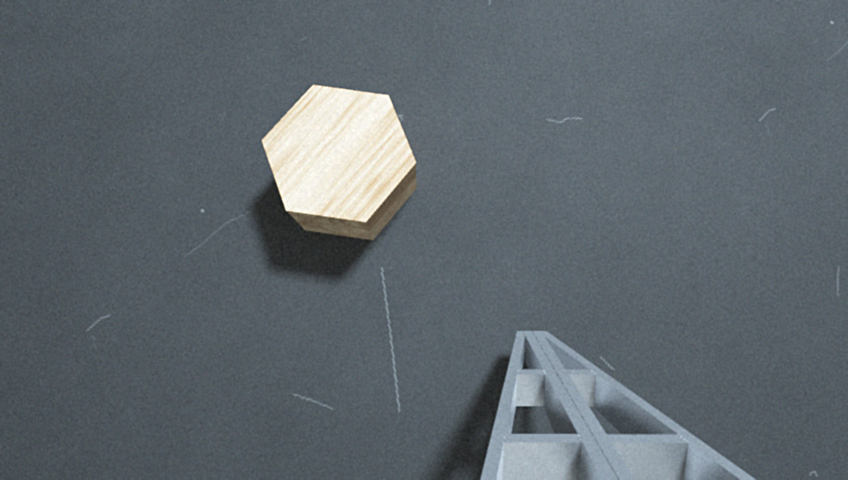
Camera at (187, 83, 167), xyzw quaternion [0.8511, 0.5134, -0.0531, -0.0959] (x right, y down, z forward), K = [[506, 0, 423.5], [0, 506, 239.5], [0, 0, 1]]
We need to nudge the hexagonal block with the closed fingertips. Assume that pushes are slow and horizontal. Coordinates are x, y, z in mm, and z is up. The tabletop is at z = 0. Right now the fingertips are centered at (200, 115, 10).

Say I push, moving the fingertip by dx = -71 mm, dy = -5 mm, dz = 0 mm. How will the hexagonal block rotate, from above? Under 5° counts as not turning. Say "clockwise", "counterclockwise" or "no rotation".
counterclockwise

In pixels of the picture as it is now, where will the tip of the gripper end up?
(411, 156)

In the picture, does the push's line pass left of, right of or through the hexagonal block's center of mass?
Right of it
